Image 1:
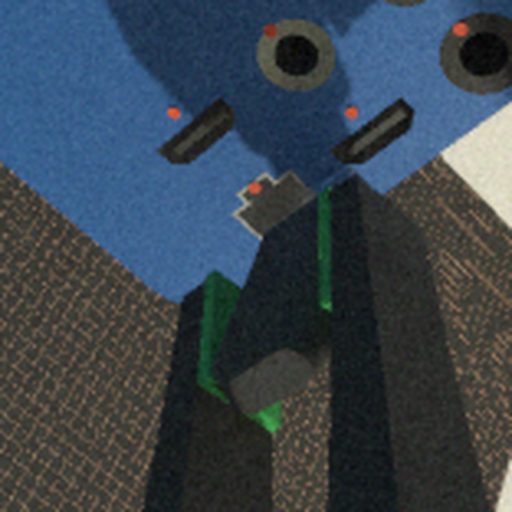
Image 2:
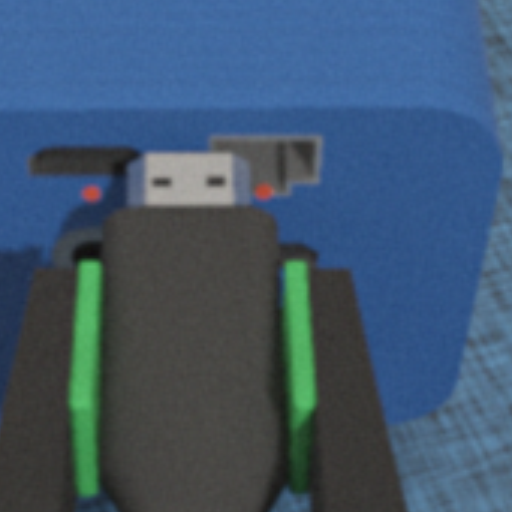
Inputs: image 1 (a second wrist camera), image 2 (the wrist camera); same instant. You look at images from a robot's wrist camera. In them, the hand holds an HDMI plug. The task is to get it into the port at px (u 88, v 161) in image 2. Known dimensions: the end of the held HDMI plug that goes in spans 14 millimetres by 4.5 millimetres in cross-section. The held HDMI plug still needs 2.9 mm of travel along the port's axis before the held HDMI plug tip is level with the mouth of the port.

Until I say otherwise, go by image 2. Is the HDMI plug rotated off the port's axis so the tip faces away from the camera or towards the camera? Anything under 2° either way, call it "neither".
Towards

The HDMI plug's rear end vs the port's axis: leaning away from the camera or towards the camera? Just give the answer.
Away

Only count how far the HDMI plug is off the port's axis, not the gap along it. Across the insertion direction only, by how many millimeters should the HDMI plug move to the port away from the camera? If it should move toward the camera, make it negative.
+3.2 mm

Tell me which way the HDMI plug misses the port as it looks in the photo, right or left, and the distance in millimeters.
Right, 11.8 millimeters

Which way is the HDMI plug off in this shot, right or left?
It's off to the right.

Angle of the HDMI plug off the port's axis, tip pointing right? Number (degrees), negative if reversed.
-1

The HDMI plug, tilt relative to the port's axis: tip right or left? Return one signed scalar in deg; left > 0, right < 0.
1

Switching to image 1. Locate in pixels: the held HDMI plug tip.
(328, 198)

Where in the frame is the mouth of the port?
(375, 135)

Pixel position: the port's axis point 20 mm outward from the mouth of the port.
(367, 208)

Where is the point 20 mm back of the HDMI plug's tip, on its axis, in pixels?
(305, 267)

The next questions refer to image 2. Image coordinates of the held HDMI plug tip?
(188, 164)

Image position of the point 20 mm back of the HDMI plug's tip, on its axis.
(191, 308)

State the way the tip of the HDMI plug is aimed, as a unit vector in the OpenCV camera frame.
[-0.02, -0.86, 0.51]

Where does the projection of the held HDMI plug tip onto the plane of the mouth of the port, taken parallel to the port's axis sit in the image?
(188, 145)

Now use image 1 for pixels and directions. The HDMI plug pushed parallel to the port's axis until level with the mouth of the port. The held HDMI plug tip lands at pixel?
(329, 188)

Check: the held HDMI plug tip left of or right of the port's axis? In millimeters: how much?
5.9 mm left

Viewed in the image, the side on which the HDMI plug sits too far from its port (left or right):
Left

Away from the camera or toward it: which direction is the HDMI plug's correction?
Toward the camera.

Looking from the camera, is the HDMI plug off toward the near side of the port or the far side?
Far side
